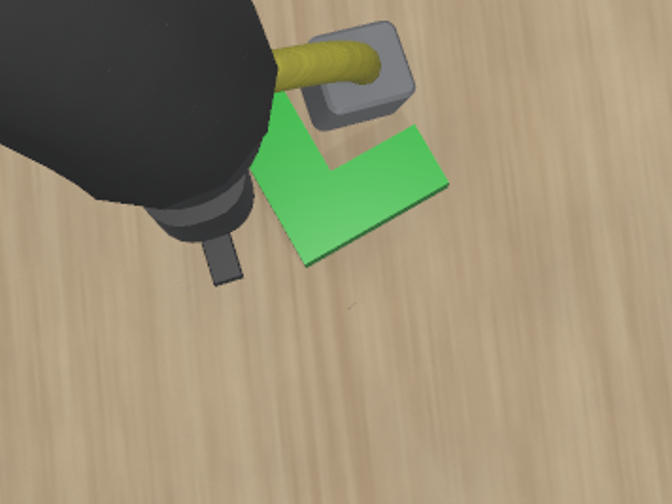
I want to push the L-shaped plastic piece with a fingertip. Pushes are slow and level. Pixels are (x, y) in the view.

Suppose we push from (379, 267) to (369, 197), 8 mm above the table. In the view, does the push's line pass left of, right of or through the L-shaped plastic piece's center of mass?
Right of it

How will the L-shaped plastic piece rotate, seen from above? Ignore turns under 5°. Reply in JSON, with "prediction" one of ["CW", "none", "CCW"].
{"prediction": "CCW"}
